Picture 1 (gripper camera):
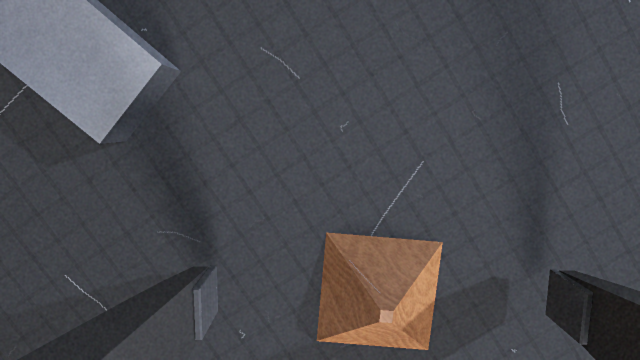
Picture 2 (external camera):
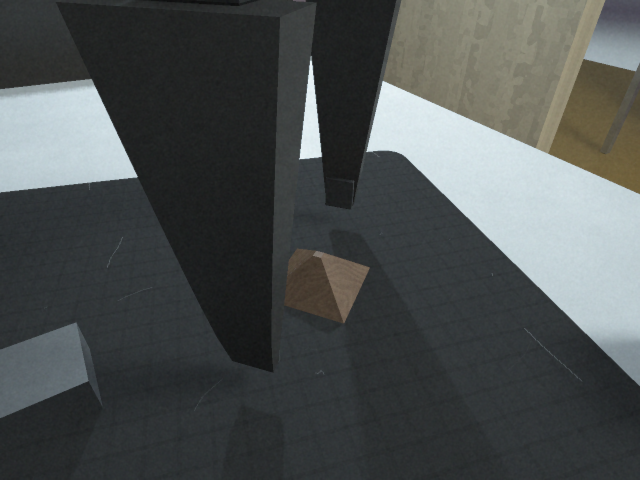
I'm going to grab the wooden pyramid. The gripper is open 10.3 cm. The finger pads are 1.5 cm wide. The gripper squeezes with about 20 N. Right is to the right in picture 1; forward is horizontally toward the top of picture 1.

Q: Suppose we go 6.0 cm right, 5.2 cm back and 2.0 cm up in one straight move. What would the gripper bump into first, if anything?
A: Nothing
